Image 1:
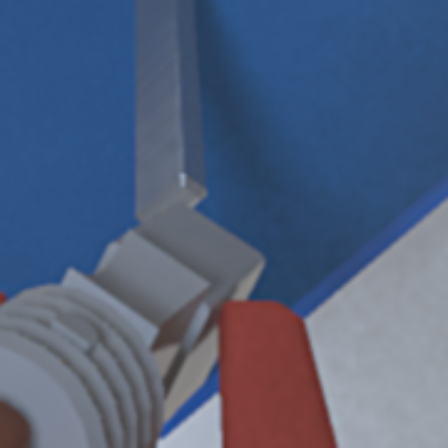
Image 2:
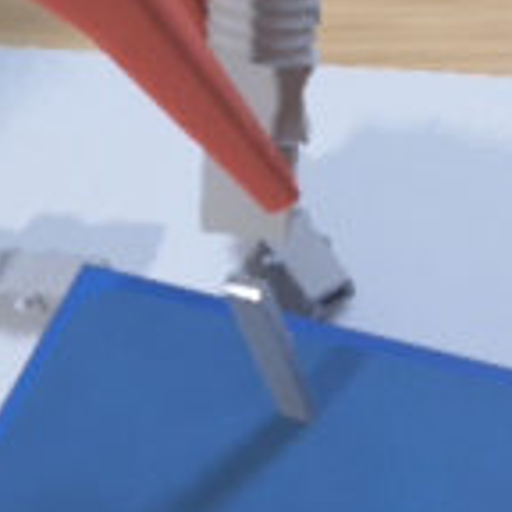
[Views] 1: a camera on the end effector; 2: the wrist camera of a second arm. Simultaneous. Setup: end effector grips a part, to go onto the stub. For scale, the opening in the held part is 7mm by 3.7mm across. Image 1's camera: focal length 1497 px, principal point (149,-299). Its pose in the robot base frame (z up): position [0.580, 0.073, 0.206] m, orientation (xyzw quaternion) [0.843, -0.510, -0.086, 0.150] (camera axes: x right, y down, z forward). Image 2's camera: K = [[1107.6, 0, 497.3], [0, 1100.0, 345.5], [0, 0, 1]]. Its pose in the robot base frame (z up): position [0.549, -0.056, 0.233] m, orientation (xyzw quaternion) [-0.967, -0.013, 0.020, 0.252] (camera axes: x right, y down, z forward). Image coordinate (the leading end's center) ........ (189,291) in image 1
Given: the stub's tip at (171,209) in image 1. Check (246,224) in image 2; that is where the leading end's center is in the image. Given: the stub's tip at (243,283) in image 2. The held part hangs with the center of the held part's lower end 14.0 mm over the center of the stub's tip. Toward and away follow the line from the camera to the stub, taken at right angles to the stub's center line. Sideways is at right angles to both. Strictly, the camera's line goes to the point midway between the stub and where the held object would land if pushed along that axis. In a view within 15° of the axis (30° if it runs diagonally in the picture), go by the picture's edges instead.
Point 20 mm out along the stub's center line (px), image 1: (177,383)
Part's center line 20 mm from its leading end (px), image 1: (91,373)
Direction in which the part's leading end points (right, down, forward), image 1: [0.35, 0.09, 0.93]
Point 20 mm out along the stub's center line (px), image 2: (208,201)
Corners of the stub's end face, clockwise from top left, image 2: (229,272), (263,281), (257,293), (224,284)
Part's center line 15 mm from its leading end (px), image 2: (254,119)
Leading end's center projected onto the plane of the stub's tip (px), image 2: (268,280)
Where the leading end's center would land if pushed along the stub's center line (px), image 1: (184,177)
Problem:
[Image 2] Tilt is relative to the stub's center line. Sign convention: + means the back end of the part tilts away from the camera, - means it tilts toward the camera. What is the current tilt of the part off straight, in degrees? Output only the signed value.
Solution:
+24
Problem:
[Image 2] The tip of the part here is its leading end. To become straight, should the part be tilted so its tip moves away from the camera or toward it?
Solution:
It should be tilted so its tip moves away from the camera.
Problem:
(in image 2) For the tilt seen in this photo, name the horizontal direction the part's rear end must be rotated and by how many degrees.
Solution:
Left, 23°
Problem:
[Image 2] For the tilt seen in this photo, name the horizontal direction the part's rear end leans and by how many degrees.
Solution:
Right, 23°
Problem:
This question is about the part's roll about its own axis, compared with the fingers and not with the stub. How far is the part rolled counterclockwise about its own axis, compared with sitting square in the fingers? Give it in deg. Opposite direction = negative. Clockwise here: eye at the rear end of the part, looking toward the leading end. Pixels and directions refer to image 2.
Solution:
-25
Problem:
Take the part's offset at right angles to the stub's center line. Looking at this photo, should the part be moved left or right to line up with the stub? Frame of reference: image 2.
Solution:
It should be moved left.
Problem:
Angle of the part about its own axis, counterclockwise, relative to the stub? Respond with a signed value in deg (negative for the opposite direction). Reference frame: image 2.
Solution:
+19
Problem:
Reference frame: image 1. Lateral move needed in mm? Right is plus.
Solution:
-1.3 mm
